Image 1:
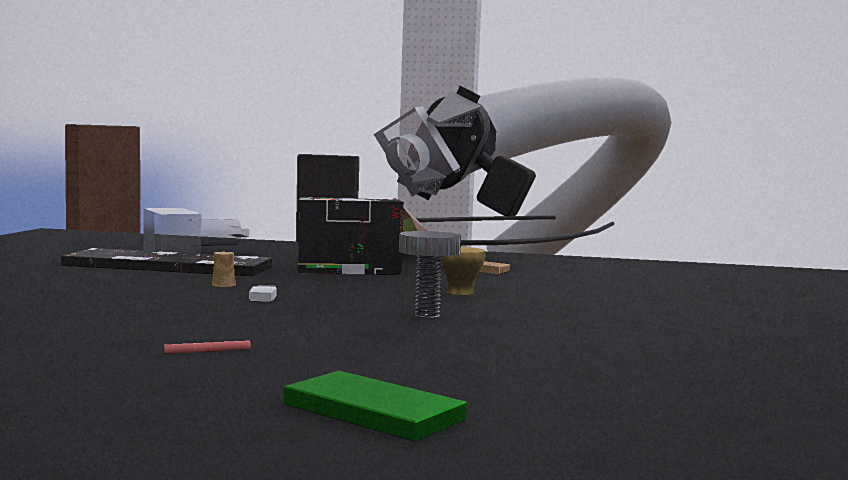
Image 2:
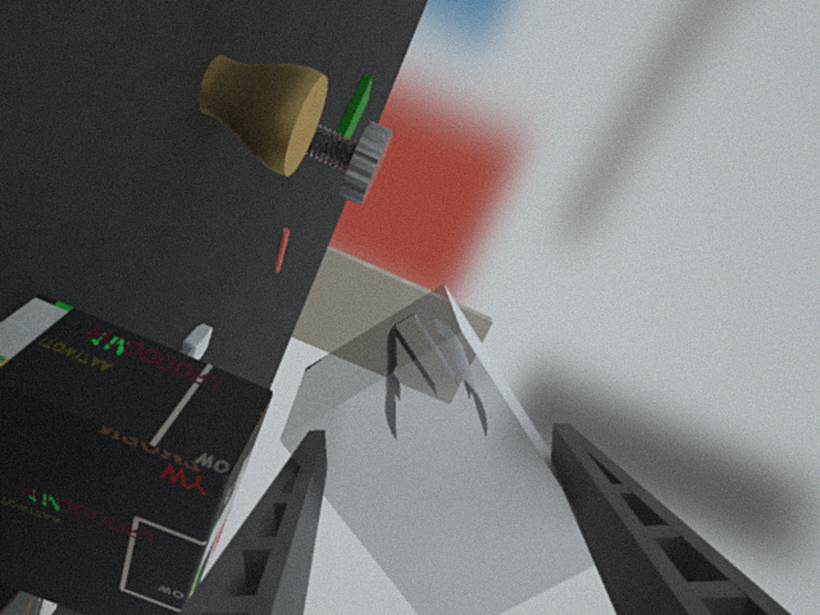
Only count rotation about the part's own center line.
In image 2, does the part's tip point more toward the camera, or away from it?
Away
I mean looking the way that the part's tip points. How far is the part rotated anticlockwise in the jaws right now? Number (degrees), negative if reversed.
31.2
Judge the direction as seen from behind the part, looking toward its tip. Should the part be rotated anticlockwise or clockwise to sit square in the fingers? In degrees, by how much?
31.2° clockwise
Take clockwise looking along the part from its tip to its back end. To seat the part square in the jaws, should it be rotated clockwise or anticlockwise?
Anticlockwise
